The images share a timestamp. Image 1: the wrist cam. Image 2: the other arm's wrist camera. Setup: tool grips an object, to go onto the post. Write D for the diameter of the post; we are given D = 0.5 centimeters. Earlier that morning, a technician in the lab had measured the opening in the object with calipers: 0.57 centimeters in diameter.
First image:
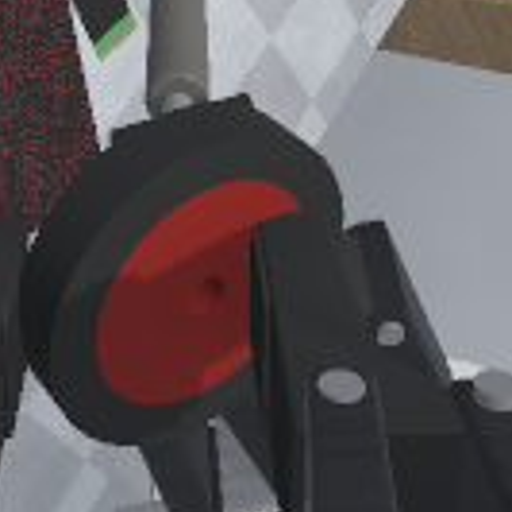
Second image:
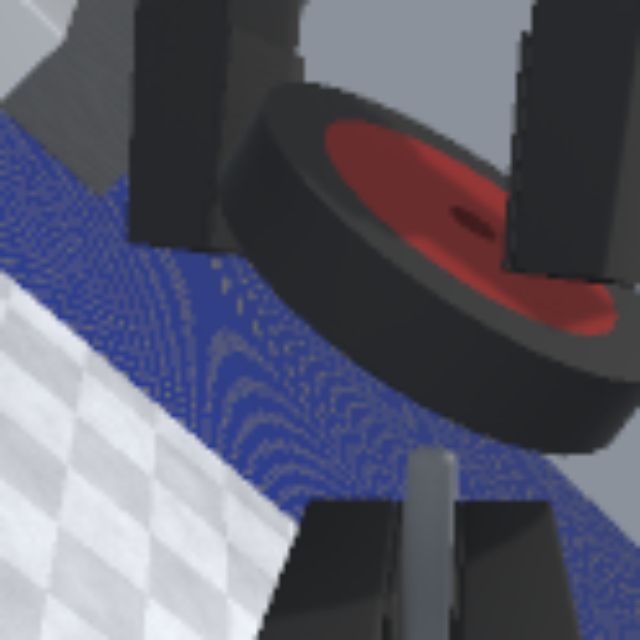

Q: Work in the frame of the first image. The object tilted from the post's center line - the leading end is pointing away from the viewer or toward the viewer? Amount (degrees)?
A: 0°
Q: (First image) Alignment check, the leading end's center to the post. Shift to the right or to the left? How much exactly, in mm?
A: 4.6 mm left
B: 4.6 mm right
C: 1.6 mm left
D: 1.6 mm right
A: D
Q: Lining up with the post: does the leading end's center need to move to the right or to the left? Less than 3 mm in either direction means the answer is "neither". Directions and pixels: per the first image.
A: neither
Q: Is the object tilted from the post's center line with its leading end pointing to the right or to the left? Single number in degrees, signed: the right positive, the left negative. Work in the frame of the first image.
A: -34
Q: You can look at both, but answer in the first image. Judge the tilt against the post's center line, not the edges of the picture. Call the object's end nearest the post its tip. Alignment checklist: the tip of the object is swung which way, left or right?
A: left
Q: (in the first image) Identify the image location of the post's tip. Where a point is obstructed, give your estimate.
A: [177, 191]
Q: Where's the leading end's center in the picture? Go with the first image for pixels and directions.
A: [166, 254]
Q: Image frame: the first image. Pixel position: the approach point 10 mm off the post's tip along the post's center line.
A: [178, 234]
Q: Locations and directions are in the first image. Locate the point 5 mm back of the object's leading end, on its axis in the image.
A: [187, 274]
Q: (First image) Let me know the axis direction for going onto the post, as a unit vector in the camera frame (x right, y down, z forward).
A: [0.01, -0.47, 0.88]
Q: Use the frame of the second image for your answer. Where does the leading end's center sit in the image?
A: [420, 299]
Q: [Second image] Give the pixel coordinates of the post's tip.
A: [431, 450]
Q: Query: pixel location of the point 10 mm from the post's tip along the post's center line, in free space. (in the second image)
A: [432, 354]
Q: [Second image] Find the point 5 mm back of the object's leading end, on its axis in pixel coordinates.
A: [447, 260]
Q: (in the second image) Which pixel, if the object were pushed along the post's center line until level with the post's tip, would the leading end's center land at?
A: [419, 447]
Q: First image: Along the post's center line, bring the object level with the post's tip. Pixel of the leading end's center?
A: [167, 187]
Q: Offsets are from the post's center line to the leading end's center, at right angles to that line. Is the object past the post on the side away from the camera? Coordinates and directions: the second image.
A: Yes
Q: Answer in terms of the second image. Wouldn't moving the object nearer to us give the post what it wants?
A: Yes
